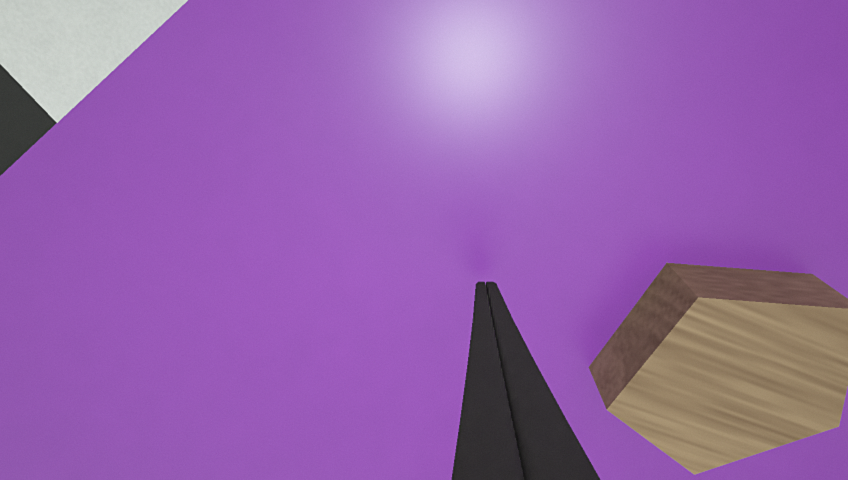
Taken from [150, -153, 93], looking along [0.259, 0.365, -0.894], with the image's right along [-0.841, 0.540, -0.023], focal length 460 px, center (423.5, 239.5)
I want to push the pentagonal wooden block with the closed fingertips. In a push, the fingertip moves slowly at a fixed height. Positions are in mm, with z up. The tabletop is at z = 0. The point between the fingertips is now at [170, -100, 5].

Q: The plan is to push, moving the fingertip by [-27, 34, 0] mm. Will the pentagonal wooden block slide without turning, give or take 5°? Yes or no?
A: Yes

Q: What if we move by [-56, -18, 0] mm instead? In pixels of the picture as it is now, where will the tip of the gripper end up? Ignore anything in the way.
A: [709, 77]

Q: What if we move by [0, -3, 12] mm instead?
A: [484, 312]

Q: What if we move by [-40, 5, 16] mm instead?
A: [705, 257]
